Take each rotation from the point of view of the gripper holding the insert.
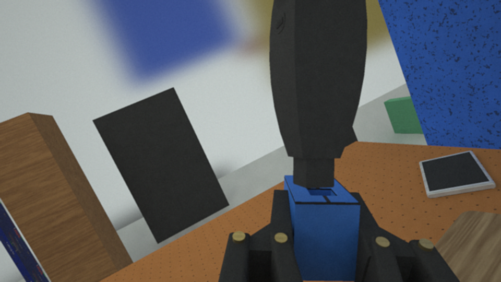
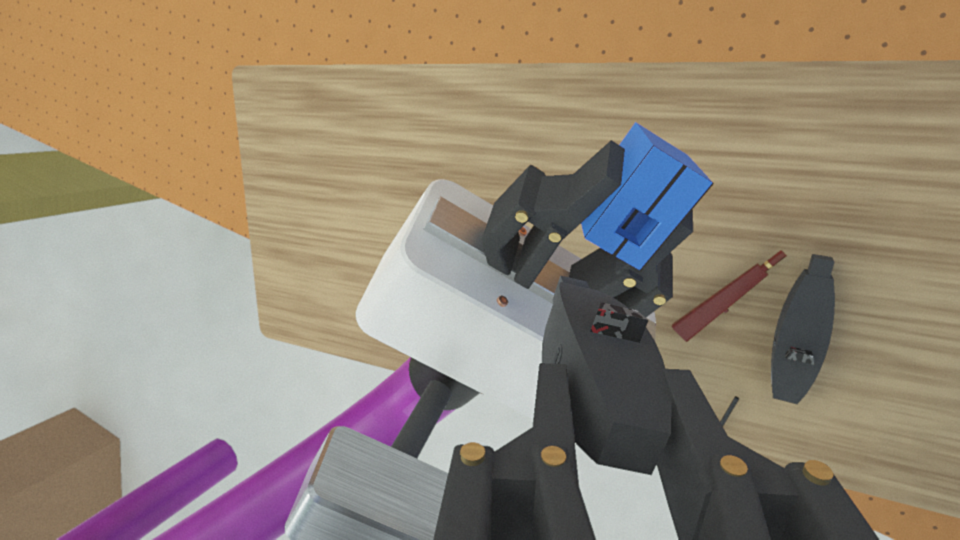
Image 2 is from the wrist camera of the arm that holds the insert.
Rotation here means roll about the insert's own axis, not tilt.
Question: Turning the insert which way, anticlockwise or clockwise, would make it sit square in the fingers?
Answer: Anticlockwise
